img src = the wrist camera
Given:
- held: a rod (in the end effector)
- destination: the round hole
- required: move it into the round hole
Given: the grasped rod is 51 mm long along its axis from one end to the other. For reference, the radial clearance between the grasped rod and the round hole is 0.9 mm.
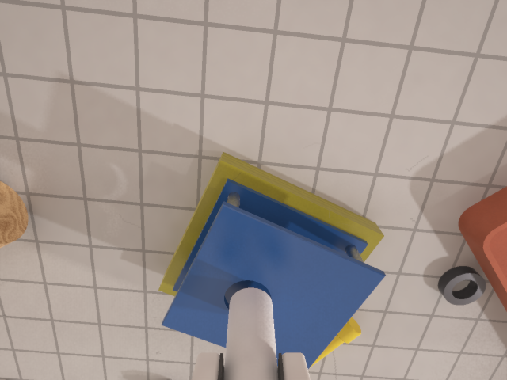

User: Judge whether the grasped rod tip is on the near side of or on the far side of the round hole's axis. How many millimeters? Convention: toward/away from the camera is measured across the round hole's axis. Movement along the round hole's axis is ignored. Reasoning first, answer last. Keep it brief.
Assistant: Tip at [250, 304], round hole at [247, 299]
Gap along the axis ≈ 1.3 mm
Pushed straight in, it lands at [250, 302]
Its miss has a component of 3.1 px to the far side
Scale that way ≈ 1.95 px/mm
Offset = 3.1 / 1.95 = 1.6 mm
Answer: 1.6 mm to the far side
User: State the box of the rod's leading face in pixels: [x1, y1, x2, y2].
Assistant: [229, 287, 272, 320]
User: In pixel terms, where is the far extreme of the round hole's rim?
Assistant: [247, 316]
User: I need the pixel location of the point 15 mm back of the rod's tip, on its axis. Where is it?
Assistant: [250, 335]
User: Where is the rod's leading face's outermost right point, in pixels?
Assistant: [272, 304]
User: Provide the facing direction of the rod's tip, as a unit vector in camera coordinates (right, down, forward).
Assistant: [0.00, -0.41, 0.91]
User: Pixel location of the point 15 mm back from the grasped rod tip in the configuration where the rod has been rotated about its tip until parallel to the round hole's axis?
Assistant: [250, 335]
